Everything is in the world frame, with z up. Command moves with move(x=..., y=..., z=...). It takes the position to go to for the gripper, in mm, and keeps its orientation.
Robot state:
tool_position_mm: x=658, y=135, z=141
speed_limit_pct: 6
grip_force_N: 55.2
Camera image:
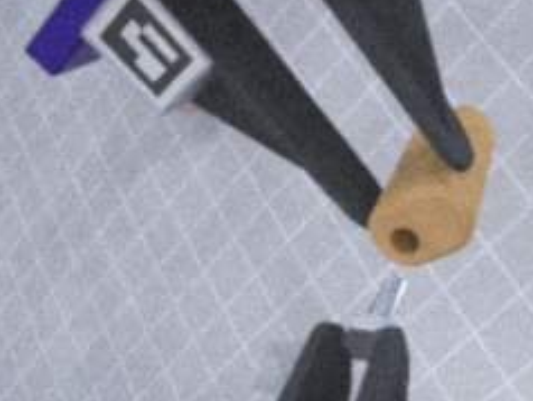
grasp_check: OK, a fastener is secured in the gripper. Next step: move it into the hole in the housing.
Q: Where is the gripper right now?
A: x=658, y=135, z=141
